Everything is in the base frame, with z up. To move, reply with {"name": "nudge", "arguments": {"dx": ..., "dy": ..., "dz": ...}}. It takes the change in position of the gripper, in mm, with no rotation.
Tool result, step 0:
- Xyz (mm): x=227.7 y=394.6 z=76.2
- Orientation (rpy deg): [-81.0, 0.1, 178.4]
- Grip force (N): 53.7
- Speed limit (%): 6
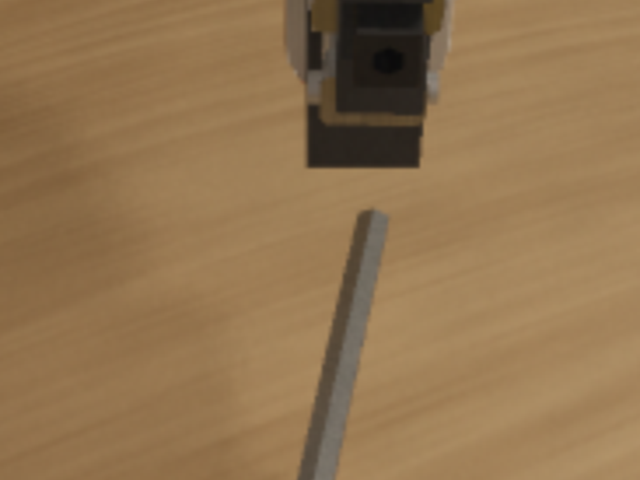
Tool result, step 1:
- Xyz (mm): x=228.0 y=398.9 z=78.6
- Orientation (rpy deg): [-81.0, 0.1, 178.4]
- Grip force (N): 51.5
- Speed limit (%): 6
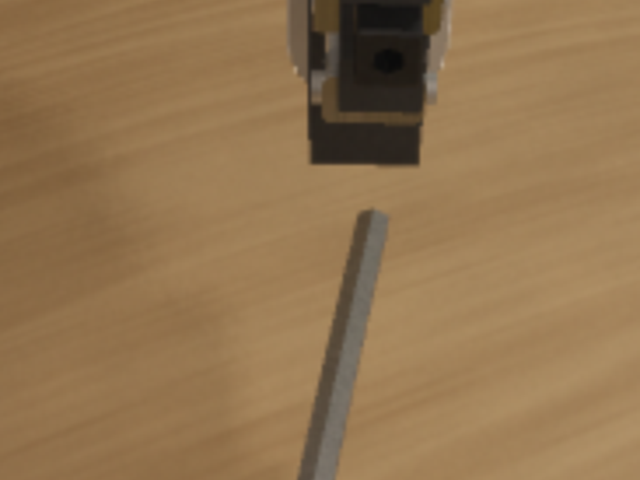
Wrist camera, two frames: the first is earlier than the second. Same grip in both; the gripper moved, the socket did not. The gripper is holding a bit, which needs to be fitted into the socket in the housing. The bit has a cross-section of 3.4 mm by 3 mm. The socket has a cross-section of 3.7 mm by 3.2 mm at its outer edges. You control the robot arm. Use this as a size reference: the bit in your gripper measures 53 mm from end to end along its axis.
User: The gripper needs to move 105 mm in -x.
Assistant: {"name": "nudge", "arguments": {"dx": -105.0, "dy": 0.0, "dz": 0.0}}
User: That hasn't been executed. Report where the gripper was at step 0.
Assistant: x=227.7 y=394.6 z=76.2
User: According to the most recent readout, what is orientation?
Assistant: [-81.0, 0.1, 178.4]
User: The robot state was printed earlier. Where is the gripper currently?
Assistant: x=228.0 y=398.9 z=78.6
